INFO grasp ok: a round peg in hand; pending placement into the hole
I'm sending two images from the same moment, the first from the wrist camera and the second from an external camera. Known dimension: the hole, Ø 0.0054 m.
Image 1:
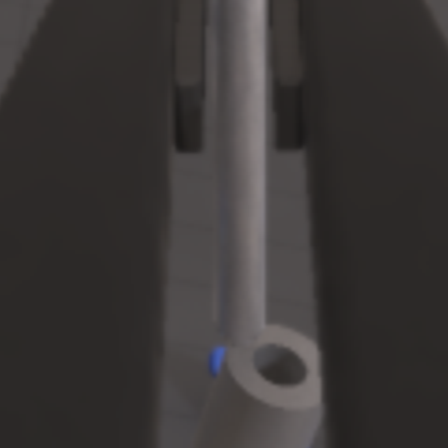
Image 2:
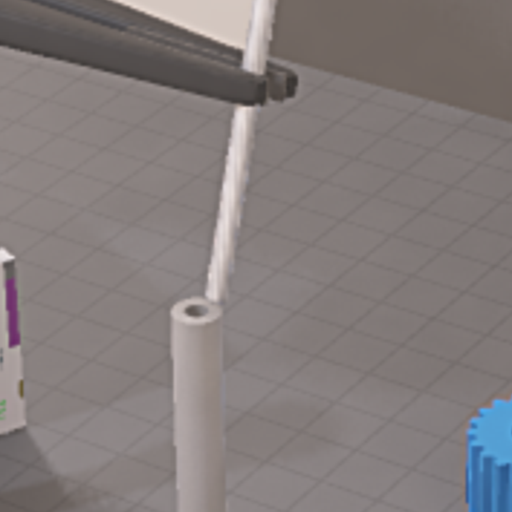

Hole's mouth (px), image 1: (280, 365)
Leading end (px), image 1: (240, 338)
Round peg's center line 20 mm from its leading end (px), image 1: (239, 163)
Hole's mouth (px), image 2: (196, 310)
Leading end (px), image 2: (215, 304)
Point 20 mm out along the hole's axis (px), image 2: (194, 228)
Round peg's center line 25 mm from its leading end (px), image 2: (233, 191)
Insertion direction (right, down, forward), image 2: [0.03, 0.80, 0.60]
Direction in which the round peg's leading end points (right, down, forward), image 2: [-0.14, 0.91, 0.40]
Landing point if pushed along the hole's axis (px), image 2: (215, 305)
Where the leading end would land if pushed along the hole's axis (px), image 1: (240, 341)

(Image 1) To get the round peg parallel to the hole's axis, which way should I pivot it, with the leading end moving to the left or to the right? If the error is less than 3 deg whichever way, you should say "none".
Left

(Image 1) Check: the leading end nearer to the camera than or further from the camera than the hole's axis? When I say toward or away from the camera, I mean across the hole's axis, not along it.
Further

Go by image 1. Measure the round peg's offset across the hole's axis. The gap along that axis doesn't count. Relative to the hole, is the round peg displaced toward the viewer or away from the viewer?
Away from the viewer

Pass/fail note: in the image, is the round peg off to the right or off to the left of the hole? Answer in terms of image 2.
Off to the right

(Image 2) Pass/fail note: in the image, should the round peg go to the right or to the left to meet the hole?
To the left
